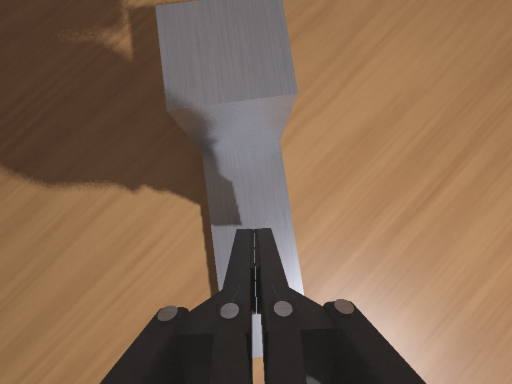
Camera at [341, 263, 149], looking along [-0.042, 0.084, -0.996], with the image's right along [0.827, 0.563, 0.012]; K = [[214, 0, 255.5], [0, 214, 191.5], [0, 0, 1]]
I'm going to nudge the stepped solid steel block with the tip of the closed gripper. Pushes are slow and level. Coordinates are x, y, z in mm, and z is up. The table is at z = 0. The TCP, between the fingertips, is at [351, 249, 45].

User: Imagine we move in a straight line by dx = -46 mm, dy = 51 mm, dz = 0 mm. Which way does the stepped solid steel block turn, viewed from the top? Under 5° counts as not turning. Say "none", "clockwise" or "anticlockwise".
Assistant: none

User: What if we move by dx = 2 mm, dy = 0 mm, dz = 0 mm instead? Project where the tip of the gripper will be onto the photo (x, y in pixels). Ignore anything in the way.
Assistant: [258, 250]

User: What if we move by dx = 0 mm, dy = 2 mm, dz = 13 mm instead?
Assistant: [257, 249]
